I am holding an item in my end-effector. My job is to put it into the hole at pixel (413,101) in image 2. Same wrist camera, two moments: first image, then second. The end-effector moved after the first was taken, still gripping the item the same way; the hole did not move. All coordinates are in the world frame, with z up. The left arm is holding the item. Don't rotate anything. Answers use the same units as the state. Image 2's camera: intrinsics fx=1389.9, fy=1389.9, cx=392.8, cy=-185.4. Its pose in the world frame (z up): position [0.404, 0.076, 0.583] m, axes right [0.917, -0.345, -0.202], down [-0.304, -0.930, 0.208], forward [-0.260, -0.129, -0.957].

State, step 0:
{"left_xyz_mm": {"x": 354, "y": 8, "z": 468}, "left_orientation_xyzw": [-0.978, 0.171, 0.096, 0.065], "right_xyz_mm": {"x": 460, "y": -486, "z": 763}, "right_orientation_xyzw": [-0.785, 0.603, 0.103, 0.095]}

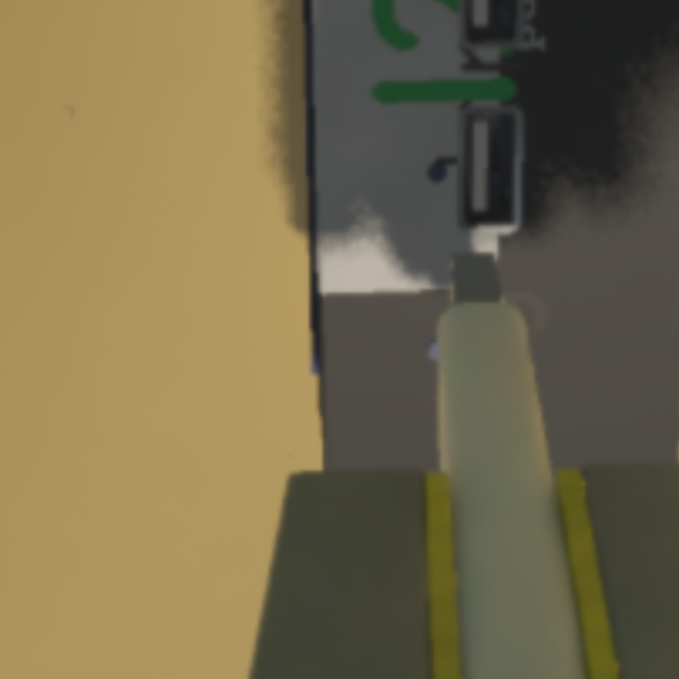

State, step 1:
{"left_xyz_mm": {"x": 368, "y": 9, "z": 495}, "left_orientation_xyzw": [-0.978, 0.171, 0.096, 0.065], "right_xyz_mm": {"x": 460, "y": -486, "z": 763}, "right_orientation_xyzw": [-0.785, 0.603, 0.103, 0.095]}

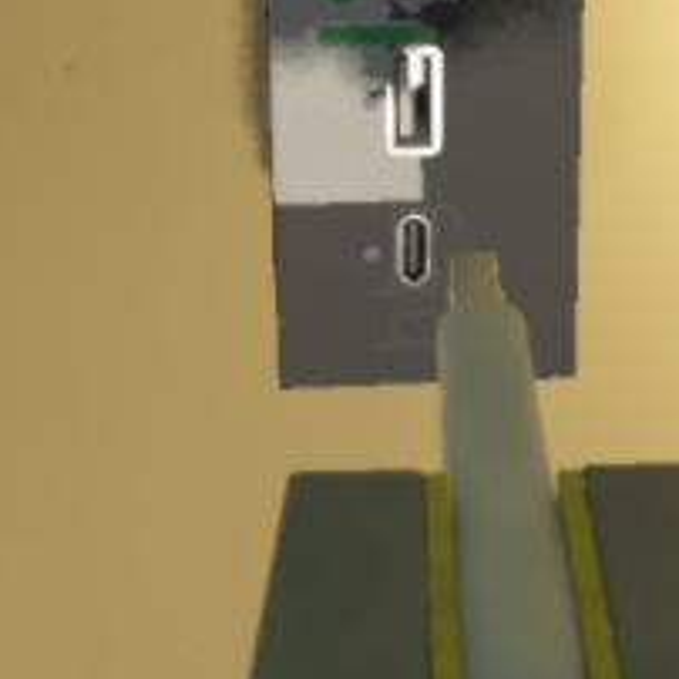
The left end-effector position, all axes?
{"x": 368, "y": 9, "z": 495}
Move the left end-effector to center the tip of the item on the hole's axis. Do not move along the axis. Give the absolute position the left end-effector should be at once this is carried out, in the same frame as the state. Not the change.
{"x": 367, "y": 14, "z": 496}
